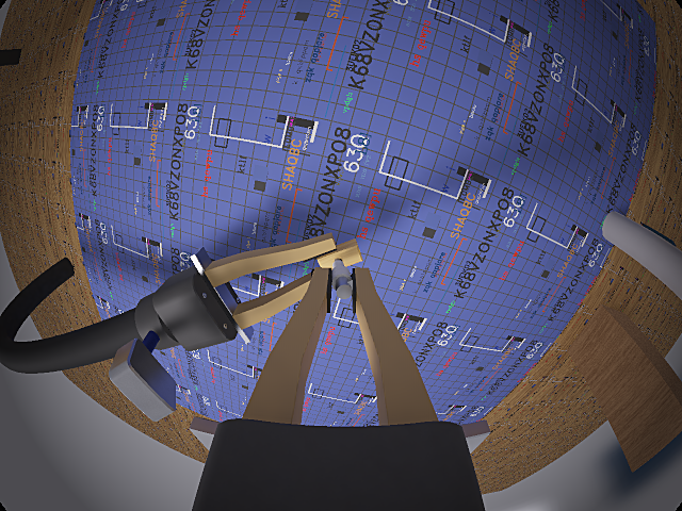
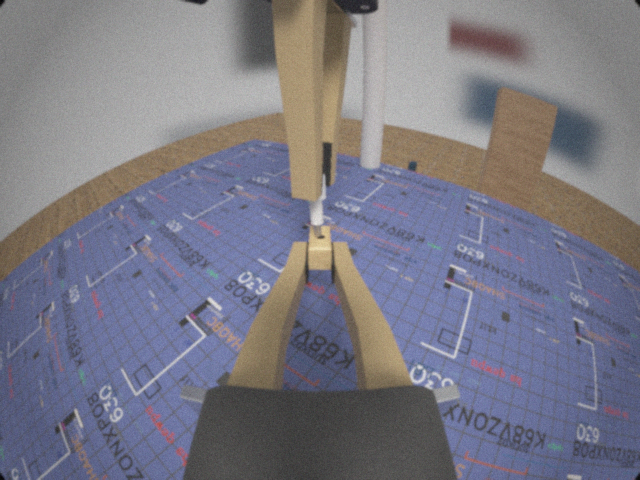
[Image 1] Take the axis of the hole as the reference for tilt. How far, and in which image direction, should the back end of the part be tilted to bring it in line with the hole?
2° to the left
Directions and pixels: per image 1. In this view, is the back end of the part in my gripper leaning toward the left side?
No
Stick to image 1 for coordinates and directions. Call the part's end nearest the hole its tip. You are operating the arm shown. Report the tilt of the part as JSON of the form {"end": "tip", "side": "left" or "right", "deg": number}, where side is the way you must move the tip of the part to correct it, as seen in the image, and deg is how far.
{"end": "tip", "side": "right", "deg": 2}
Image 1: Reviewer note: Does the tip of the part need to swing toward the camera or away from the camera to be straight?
The tip needs to swing 4° toward the camera.
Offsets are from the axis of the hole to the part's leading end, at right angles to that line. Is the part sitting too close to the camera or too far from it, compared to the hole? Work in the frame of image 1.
Too close
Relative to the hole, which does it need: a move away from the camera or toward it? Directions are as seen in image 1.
away
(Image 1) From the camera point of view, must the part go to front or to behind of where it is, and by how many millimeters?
To behind, 1.7 mm
